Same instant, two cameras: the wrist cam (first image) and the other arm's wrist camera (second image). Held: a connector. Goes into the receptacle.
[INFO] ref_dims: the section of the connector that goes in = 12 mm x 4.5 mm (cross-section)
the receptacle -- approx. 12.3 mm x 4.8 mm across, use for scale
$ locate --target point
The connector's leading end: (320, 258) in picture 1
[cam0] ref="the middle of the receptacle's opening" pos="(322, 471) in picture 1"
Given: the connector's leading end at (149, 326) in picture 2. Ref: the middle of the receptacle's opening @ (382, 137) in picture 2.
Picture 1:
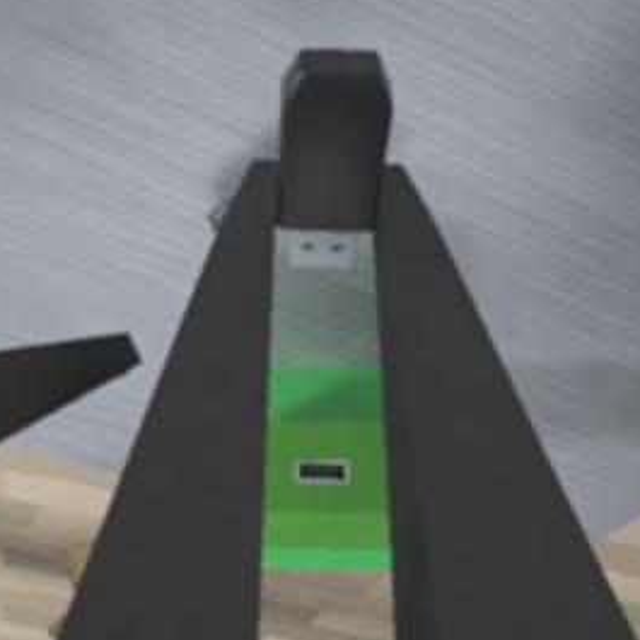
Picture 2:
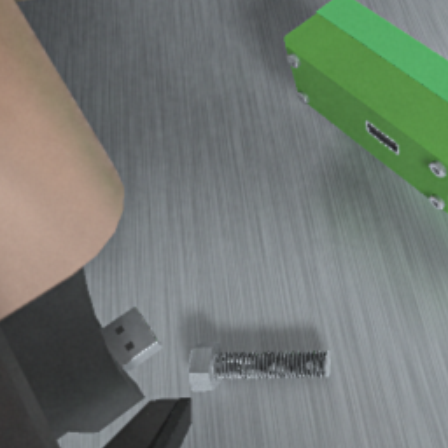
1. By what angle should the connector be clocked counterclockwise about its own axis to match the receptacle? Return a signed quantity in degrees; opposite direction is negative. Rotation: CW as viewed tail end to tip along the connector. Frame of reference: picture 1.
0
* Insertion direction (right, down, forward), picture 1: [0.10, 0.74, 0.66]
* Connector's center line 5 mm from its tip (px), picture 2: (130, 339)

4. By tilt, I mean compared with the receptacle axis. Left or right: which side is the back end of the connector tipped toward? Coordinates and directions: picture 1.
Right

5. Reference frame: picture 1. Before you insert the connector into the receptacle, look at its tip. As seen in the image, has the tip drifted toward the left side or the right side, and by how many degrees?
The left side, 5 degrees
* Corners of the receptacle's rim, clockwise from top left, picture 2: (367, 122), (396, 144), (397, 153), (368, 131)
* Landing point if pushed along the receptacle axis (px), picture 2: (377, 129)
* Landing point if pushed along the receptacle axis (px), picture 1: (329, 479)
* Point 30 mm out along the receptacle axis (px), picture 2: (308, 202)
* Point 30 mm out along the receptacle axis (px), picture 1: (318, 404)
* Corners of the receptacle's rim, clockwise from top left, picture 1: (298, 462), (345, 463), (346, 480), (298, 479)

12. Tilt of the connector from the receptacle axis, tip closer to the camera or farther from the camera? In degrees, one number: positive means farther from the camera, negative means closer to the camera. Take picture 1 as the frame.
4
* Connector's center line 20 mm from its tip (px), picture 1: (327, 181)

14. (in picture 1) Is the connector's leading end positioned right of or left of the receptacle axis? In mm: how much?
1.9 mm right
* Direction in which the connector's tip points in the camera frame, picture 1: [0.01, 0.70, 0.72]

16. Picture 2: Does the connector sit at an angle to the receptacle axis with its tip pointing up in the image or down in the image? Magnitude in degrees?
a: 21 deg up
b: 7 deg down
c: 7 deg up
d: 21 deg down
b

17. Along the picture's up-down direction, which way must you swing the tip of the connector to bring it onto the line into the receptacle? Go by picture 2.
Upward

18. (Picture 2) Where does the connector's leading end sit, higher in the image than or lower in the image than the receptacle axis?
Higher

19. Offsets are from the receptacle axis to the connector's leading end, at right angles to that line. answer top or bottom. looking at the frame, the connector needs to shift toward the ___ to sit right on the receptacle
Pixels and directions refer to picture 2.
bottom
